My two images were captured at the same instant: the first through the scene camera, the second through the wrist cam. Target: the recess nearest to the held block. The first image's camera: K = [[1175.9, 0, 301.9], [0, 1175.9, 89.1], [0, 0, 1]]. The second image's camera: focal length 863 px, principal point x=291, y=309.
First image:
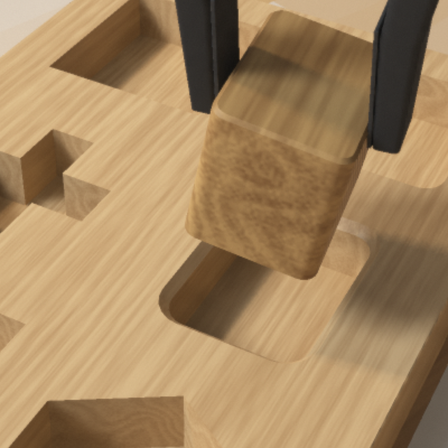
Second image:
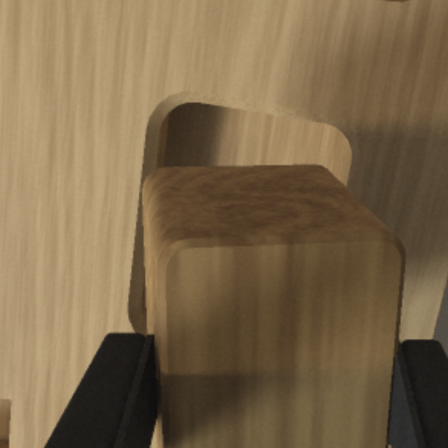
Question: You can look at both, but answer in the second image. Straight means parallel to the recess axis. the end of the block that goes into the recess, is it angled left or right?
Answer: left

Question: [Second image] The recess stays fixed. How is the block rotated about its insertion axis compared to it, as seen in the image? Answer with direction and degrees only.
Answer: counterclockwise 8 degrees

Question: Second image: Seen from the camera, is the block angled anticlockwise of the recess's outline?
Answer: Yes

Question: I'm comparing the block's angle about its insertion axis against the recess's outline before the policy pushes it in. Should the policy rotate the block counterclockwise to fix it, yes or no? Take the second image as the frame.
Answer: No.

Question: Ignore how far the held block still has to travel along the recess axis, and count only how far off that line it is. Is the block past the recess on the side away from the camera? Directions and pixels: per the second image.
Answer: Yes
